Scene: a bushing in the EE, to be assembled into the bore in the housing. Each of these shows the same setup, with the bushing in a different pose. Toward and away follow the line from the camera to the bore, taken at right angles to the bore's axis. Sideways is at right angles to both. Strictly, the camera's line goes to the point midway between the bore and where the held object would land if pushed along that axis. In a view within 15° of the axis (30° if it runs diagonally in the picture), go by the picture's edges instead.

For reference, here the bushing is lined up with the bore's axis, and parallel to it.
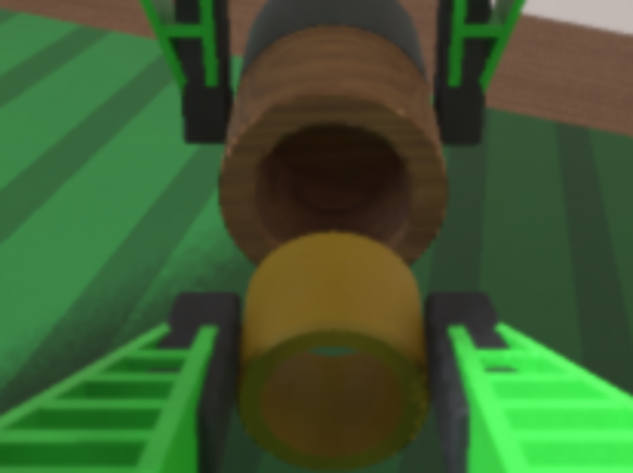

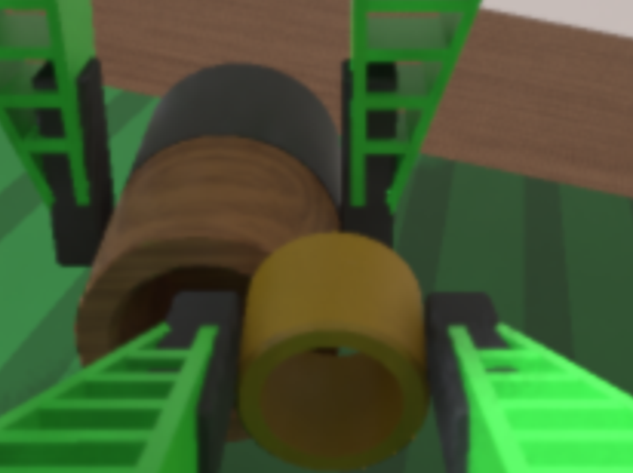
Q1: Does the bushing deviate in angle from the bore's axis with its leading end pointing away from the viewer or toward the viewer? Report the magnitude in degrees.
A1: 0°
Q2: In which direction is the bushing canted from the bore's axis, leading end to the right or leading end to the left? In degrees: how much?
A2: 1° right
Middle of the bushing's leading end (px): (334, 305)
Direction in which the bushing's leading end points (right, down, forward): [0.01, -0.49, 0.87]

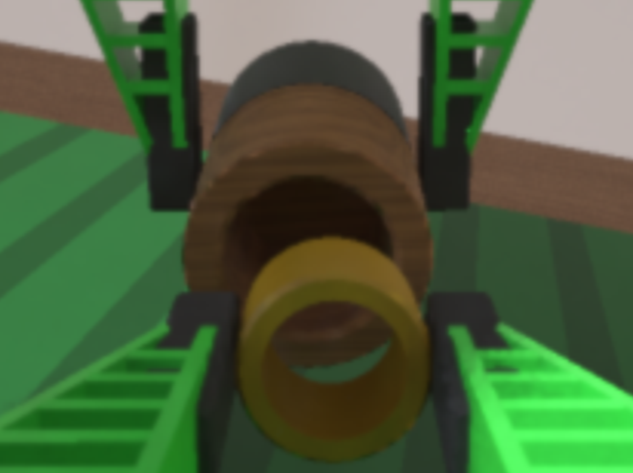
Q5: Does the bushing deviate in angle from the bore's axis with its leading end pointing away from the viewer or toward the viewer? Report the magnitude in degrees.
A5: 13° away
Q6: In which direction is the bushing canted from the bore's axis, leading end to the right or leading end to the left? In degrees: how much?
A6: 1° left
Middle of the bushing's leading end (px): (330, 322)
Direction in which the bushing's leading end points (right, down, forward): [-0.03, -0.16, 0.99]

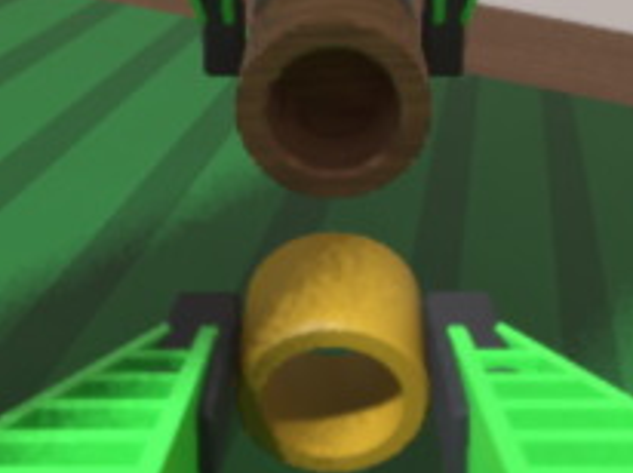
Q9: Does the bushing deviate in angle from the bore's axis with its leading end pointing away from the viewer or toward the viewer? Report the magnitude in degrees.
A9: 0°
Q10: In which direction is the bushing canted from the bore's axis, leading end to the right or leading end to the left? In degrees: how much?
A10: 0°
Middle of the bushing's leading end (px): (333, 306)
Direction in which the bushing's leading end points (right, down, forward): [0.00, -0.49, 0.87]

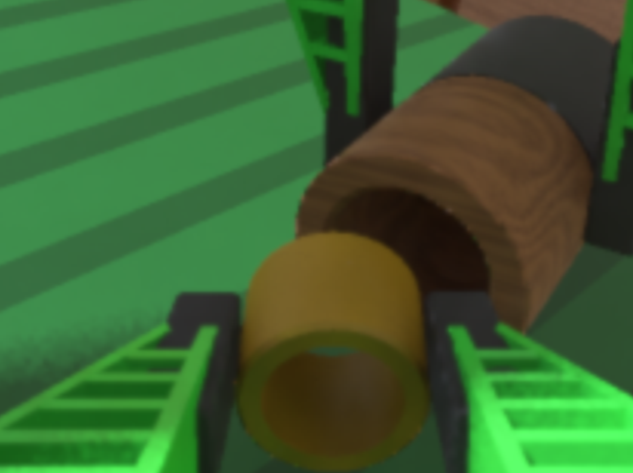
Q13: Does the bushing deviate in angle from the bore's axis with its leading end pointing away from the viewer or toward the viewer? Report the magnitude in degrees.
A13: 19° away
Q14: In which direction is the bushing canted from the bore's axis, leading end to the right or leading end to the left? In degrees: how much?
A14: 24° left
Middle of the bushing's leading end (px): (333, 306)
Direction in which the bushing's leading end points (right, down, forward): [-0.01, -0.49, 0.87]

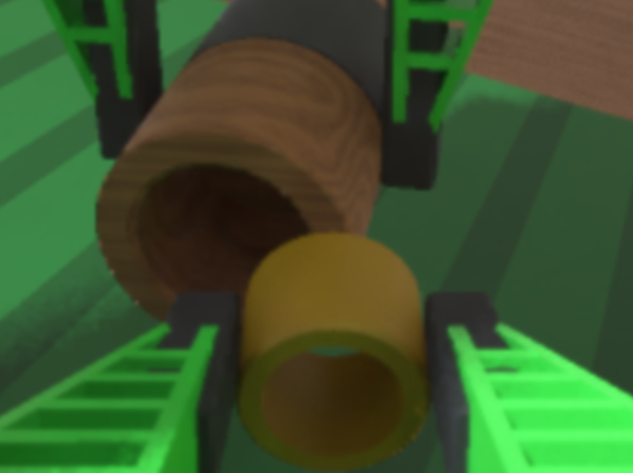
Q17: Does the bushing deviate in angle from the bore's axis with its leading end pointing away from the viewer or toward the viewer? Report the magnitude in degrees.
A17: 7° away
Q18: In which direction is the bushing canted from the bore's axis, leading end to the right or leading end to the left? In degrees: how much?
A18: 9° left
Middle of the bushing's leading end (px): (333, 306)
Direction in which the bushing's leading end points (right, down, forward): [-0.01, -0.49, 0.87]

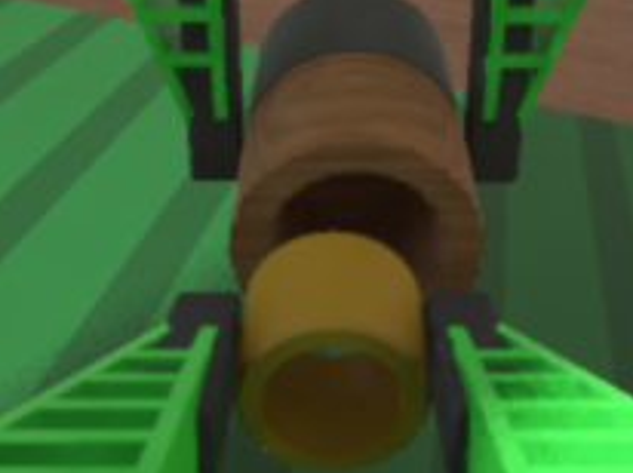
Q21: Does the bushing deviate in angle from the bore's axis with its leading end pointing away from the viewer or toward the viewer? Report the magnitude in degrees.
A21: 2° away
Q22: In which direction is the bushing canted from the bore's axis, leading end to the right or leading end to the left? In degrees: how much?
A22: 0°
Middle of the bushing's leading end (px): (333, 306)
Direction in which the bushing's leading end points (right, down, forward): [-0.01, -0.49, 0.87]

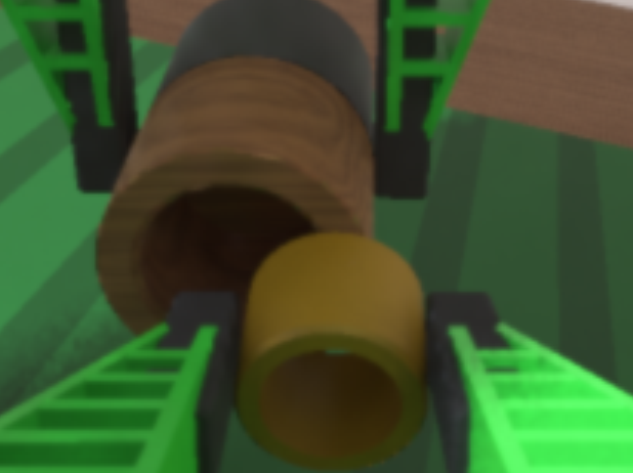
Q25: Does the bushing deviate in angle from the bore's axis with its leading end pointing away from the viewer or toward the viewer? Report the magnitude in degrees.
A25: 0°
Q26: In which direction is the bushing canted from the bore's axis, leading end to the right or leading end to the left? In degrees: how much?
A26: 0°
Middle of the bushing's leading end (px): (336, 304)
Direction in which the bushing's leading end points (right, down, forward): [0.03, -0.51, 0.86]
